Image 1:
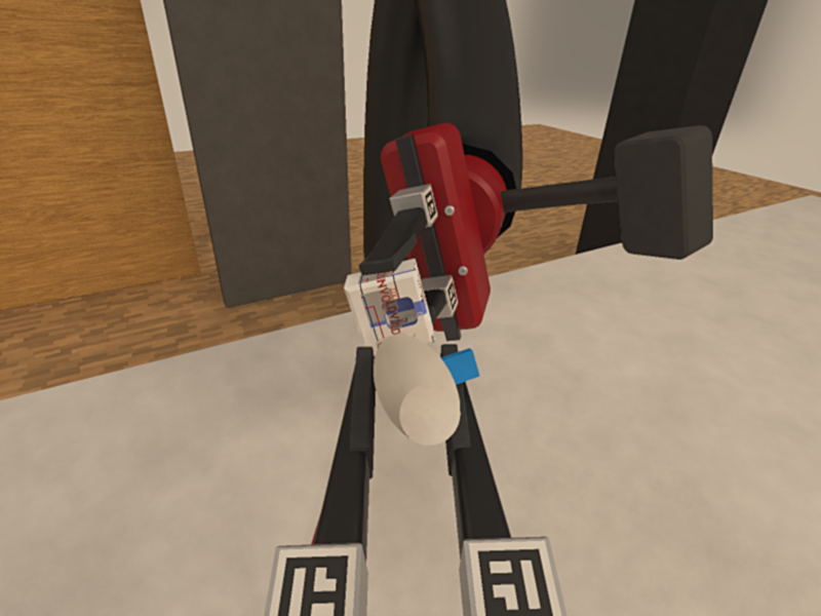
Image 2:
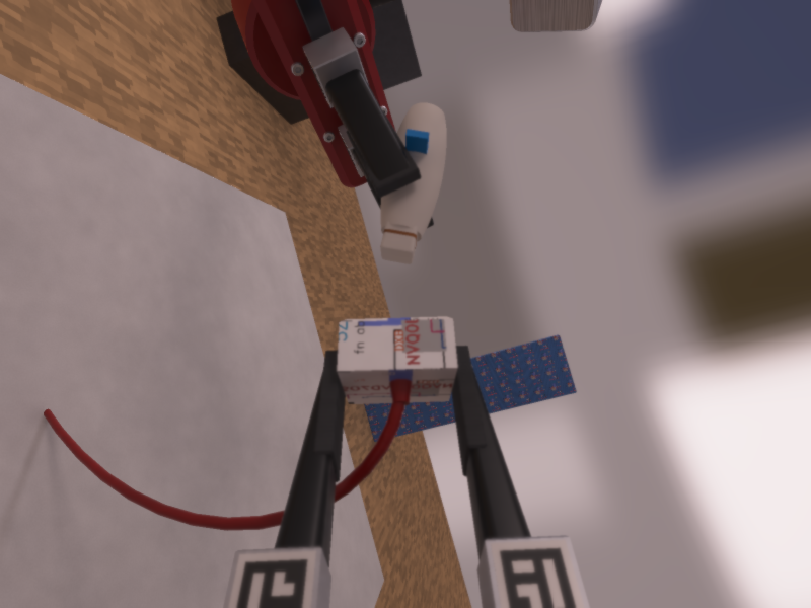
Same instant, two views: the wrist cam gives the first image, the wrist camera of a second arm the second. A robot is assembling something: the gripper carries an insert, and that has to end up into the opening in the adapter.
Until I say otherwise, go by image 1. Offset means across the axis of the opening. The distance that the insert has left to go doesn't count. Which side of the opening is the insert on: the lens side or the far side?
the far side

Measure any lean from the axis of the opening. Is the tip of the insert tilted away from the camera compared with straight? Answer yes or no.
yes

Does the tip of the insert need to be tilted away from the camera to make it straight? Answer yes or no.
no

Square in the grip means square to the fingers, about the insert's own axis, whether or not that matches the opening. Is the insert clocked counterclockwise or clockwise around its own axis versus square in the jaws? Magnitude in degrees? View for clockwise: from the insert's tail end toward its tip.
Counterclockwise, 15°

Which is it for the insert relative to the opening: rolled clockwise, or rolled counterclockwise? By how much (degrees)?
Counterclockwise, 1°
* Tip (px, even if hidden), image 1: (395, 350)
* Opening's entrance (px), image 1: (399, 313)
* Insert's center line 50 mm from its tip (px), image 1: (423, 402)
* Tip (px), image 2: (396, 256)
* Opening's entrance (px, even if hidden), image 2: (399, 331)
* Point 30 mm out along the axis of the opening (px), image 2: (397, 250)
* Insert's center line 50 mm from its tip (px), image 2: (423, 132)
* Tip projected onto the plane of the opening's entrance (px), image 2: (398, 334)
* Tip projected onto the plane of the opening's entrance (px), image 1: (395, 314)

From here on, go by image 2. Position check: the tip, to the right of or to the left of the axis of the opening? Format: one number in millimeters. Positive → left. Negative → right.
0.2

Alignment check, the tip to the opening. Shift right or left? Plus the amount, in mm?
Right, 0.2 mm

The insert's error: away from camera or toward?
Away from the camera.

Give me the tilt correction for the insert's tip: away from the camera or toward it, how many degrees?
Toward the camera, 12°
